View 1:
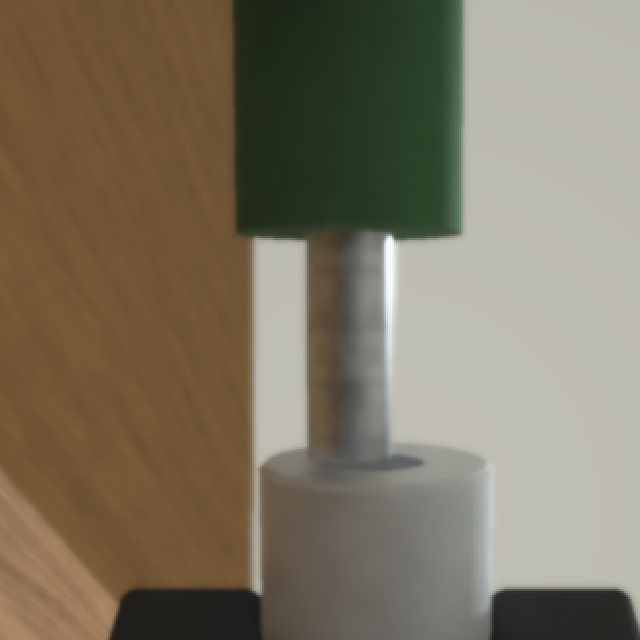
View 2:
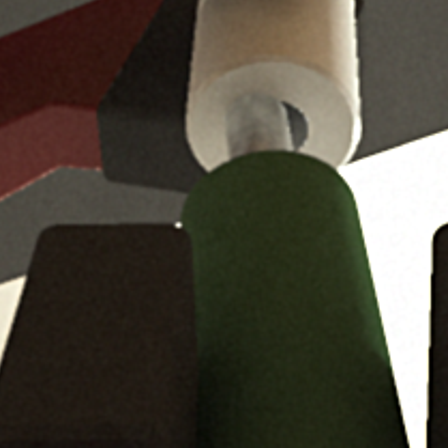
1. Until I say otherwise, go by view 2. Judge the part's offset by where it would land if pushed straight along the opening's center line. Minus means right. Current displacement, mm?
1.4 mm

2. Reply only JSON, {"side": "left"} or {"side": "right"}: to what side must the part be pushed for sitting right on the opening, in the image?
{"side": "right"}

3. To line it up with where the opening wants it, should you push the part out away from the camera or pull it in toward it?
Push out

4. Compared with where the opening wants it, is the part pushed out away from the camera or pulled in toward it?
Pulled in

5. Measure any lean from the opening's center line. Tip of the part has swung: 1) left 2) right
1

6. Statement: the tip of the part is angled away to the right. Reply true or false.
false
